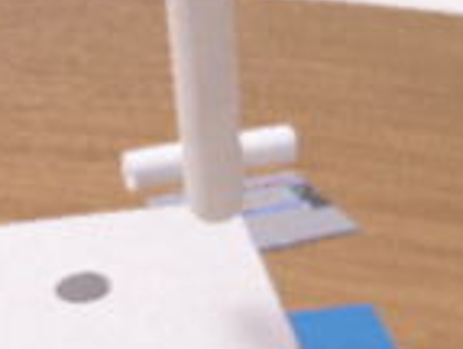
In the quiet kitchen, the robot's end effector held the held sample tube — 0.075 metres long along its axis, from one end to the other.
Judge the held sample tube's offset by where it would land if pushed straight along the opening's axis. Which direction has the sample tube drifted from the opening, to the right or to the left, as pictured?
It has drifted to the right.
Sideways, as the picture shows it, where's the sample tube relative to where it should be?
Too far right
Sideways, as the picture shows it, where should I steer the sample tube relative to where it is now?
Further left
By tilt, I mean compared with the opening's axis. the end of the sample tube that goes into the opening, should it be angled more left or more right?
left
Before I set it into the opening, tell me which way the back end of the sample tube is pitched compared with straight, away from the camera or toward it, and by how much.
Away from the camera by 6°
